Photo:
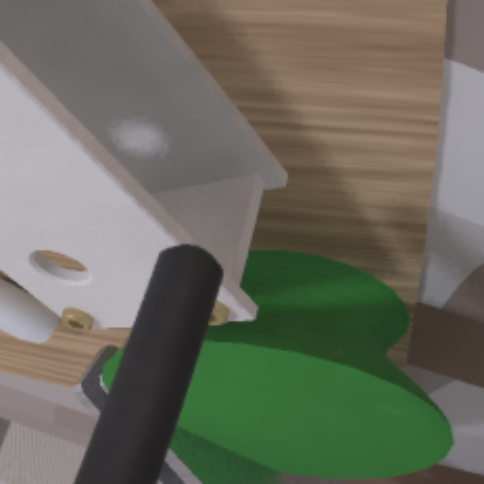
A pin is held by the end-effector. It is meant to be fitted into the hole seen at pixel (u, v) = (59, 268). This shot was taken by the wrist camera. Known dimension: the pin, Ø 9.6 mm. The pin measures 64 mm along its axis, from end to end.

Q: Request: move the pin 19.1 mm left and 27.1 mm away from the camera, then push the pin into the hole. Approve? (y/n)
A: Yes. It's already straight, so go ahead.
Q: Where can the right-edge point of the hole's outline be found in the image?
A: [87, 278]
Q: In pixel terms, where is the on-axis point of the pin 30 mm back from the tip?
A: [125, 455]
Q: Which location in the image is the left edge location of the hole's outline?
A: [32, 258]
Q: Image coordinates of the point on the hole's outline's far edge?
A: [57, 280]
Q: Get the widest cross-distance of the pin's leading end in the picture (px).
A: 47 px
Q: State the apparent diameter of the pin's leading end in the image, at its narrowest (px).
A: 24 px
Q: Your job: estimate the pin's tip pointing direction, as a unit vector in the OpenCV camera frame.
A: [0.33, -0.76, 0.56]
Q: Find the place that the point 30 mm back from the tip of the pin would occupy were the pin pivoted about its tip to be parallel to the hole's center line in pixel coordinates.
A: [131, 458]
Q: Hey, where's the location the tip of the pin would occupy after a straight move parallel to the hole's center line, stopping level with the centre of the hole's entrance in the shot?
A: [200, 232]
